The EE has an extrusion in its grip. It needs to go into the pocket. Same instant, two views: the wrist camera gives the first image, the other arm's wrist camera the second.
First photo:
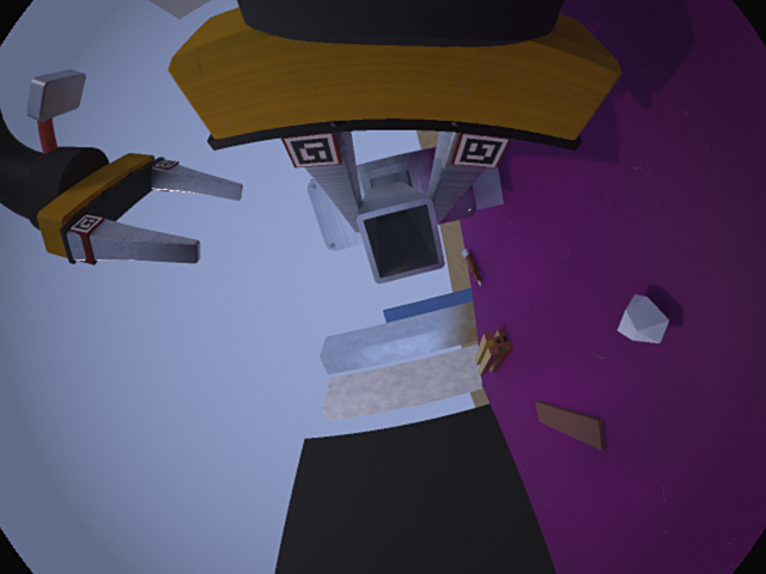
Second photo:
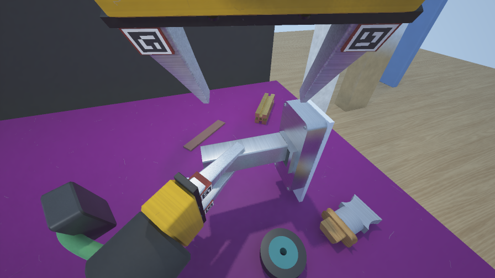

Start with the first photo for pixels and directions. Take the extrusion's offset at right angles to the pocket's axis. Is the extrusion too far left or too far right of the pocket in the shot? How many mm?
Left, 3.9 mm

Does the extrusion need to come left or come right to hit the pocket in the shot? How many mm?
Right, 3.9 mm

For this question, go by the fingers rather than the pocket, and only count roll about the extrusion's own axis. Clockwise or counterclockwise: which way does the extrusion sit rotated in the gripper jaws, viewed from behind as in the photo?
Counterclockwise

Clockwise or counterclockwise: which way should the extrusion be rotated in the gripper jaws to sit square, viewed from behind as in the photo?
Clockwise

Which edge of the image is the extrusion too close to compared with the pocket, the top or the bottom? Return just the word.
bottom
